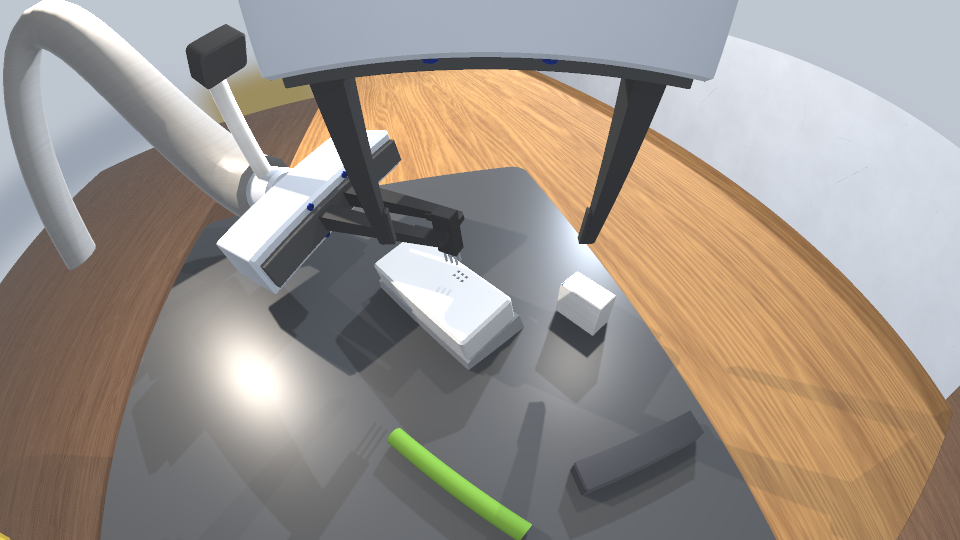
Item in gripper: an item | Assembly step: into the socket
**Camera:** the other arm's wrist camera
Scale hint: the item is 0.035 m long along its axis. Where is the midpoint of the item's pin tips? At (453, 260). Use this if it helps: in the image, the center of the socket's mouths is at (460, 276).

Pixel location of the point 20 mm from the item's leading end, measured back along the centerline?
(448, 234)

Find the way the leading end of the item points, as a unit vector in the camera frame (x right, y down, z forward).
[0.09, 0.68, 0.73]

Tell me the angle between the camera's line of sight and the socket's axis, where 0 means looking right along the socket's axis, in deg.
42

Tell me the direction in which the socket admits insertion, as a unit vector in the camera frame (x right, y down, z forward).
[0.17, 0.64, 0.75]

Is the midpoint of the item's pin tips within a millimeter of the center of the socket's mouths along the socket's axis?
No

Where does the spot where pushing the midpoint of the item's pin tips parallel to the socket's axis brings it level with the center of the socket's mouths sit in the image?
(458, 274)

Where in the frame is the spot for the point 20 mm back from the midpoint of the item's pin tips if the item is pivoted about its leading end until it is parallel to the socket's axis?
(445, 235)

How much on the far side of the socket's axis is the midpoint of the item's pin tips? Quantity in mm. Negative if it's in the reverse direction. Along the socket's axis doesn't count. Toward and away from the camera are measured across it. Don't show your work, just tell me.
2.1

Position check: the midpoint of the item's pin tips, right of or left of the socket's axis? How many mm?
0.8 mm left

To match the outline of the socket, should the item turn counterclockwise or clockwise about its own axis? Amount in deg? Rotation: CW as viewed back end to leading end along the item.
19° clockwise

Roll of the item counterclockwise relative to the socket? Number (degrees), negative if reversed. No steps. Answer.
19

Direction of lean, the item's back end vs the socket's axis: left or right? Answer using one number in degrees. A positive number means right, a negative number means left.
5

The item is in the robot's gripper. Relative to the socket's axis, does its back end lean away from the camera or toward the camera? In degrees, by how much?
1° away
